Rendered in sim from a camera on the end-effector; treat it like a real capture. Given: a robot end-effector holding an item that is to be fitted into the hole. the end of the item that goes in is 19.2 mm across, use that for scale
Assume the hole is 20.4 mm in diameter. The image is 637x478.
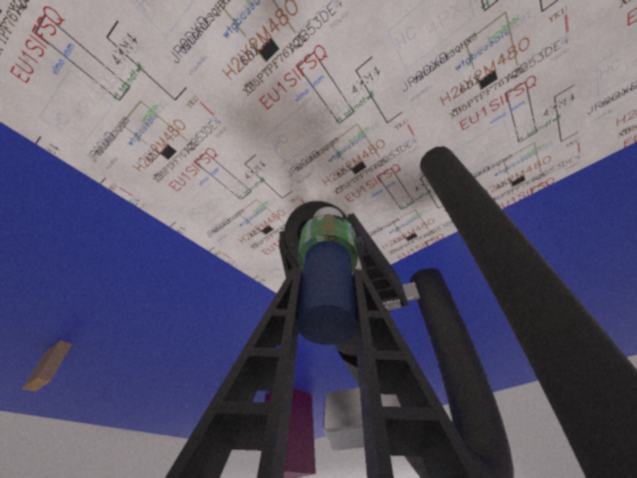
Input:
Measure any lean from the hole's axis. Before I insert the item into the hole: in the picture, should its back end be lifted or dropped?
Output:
Lifted
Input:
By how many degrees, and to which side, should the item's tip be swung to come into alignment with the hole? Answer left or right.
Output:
5 degrees, right
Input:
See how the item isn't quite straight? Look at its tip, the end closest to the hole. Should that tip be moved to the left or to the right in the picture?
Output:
Right
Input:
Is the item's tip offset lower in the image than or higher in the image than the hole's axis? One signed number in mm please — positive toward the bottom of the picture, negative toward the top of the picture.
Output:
-9.3
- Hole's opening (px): (311, 233)
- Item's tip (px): (328, 219)
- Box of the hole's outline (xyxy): [297, 218, 326, 248]
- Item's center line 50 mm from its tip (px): (327, 270)
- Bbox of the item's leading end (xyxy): [314, 207, 342, 231]
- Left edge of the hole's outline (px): (297, 233)
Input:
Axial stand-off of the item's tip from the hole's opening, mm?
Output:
Can't tell exactly from nearly end-on: probably 1 to 21 mm. A side view would settle it.
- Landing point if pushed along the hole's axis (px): (329, 219)
